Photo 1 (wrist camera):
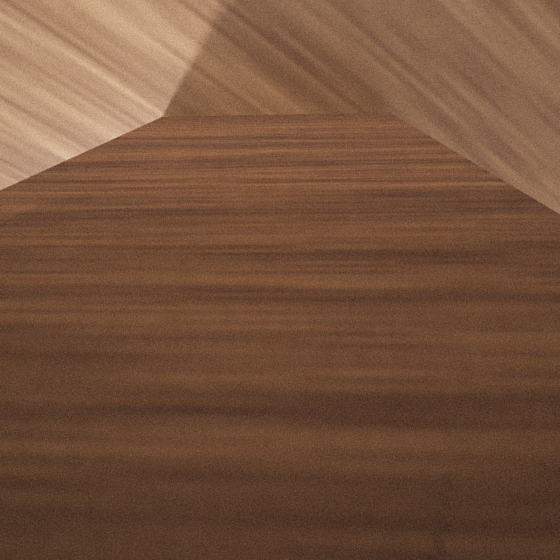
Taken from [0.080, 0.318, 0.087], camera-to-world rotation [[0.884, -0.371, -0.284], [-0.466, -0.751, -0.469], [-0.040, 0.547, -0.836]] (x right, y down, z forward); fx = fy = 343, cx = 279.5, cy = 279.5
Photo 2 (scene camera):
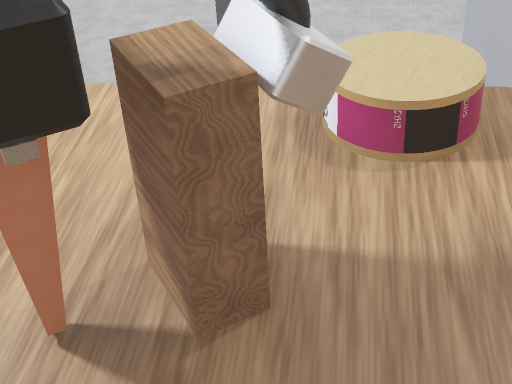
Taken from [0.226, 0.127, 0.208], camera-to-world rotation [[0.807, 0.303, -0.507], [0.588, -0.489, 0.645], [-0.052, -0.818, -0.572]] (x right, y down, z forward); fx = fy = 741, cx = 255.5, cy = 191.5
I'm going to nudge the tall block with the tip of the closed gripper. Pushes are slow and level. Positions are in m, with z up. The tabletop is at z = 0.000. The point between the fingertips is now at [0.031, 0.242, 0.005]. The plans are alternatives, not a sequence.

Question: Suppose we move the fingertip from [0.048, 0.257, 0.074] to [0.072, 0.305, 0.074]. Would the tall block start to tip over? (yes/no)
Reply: yes

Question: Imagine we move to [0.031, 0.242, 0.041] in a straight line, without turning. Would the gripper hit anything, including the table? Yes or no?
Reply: No

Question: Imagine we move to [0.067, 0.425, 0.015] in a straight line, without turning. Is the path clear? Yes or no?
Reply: No
